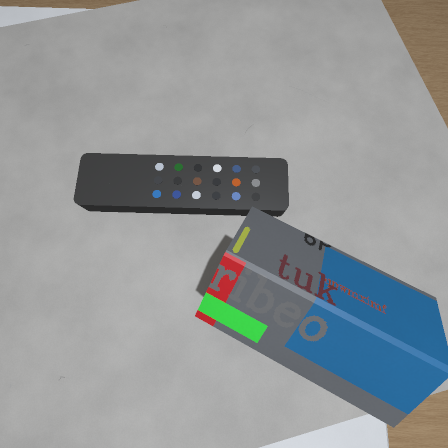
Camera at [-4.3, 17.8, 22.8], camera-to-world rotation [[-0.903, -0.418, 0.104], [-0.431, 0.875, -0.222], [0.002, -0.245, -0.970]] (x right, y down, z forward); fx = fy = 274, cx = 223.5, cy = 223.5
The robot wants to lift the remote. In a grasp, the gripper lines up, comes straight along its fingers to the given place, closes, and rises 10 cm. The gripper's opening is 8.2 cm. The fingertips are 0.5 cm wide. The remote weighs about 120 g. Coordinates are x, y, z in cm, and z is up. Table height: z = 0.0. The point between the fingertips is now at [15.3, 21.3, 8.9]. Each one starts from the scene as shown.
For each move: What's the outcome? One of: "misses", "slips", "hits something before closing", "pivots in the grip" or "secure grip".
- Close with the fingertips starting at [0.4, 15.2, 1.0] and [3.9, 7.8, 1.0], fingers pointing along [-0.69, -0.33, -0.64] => secure grip
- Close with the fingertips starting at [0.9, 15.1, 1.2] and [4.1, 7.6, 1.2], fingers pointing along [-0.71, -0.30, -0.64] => secure grip
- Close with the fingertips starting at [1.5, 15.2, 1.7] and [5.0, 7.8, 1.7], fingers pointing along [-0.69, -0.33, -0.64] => secure grip
